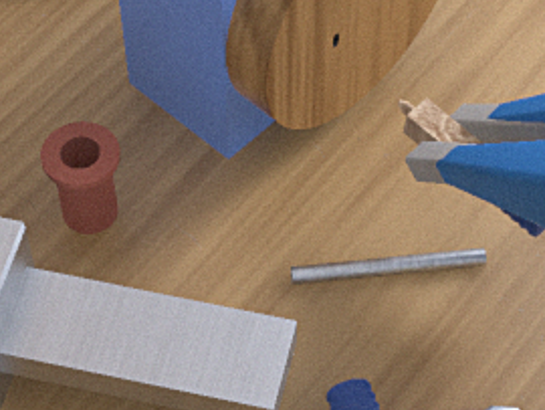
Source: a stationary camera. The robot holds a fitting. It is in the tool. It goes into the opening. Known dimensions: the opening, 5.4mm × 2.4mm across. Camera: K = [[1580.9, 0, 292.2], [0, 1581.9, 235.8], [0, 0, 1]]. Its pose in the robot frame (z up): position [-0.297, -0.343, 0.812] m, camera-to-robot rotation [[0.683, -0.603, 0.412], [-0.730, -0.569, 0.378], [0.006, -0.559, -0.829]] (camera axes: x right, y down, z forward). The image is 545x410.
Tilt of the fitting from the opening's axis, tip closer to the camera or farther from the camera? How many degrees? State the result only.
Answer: Closer, 5°
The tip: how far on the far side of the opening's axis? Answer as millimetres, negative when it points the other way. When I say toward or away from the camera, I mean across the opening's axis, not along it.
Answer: -2
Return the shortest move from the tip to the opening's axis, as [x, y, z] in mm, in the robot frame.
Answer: [4.2, 0.0, 0.6]
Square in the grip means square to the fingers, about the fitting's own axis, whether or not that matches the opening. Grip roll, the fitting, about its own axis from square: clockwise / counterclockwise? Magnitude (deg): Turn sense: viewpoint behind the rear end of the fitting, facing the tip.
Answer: Hard to tell from this view: probably between 22° clockwise and 31° counterclockwise. I'd look again from closer, or from another side.
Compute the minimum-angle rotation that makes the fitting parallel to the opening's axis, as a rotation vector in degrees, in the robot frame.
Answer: [-7, 0, 0]
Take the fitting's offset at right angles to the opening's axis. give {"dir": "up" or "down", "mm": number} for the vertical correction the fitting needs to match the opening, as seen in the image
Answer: {"dir": "up", "mm": 4}
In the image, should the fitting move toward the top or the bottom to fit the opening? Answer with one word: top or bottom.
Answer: top
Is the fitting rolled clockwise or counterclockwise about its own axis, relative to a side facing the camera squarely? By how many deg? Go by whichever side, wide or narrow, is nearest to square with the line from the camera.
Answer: Unclear from this view: probably between 63° clockwise and 9° clockwise. I'd look again from closer, or from another side.
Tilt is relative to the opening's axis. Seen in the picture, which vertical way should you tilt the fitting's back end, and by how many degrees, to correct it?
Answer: Up, 4°
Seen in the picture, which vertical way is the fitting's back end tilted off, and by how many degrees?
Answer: Down, 4°
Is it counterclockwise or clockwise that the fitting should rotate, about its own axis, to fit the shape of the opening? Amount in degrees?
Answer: Hard to tell from this view: probably between 12° clockwise and 41° counterclockwise. I'd look again from closer, or from another side.
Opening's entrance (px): (335, 40)
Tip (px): (399, 102)
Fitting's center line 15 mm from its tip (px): (440, 136)
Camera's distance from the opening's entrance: 44.2 cm
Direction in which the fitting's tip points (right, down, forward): [-0.72, -0.63, 0.28]
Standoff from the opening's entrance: 27 mm
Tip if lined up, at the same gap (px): (409, 92)
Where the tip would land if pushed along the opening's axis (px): (325, 50)
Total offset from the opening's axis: 4 mm
